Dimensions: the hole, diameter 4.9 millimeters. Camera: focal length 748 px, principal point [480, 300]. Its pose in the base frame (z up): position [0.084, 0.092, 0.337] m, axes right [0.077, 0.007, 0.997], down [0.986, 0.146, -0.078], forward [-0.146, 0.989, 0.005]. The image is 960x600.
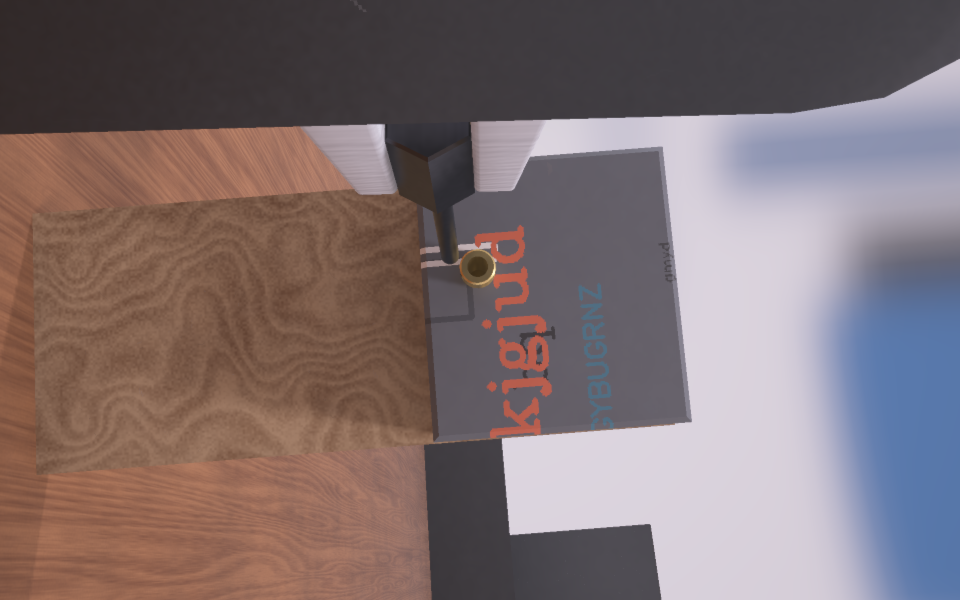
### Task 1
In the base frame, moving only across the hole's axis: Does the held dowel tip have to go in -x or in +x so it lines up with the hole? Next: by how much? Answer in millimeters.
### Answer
+x, 2.8 mm
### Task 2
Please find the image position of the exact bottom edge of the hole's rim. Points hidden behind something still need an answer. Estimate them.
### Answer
[477, 277]
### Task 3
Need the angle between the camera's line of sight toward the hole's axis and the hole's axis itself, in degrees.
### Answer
8.6°
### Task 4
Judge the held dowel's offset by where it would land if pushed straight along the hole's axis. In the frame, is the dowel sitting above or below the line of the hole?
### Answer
Above
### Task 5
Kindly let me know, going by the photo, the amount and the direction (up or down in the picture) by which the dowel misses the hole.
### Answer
Up, 2.3 mm
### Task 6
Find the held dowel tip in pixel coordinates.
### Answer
[450, 255]
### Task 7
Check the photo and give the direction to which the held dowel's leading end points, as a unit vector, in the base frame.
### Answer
[0.16, 0.99, 0.00]
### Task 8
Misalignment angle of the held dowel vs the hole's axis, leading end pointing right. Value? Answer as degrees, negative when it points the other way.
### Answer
0.9
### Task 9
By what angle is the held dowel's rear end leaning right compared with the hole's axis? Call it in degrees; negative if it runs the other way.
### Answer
-0.9
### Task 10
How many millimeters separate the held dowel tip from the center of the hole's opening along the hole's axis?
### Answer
Hard to tell when looking along the axis: about 0 to 15 mm. A look from the side would settle it.
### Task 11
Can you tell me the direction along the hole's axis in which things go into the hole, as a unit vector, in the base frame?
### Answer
[-0.04, 1.00, 0.00]
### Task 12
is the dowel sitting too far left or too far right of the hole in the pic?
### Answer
too far left
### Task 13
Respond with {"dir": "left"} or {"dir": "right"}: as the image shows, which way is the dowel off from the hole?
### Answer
{"dir": "left"}
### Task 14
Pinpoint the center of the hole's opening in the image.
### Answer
[477, 266]
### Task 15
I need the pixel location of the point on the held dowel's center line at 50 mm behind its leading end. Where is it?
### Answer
[433, 149]
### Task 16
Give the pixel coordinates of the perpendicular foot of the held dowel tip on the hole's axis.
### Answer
[477, 265]
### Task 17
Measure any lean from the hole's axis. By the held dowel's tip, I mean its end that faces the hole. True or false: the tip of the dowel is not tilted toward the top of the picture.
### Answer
True
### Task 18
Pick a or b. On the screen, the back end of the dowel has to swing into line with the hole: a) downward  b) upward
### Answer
a
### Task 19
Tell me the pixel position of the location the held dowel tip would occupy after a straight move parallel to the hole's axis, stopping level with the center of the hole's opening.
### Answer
[450, 257]
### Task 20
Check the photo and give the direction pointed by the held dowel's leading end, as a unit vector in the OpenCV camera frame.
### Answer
[0.02, 0.31, 0.95]
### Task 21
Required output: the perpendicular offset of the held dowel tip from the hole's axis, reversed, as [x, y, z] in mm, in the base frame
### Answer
[2.8, 0.1, 6.2]
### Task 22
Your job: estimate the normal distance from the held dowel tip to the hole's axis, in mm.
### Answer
6.8 mm
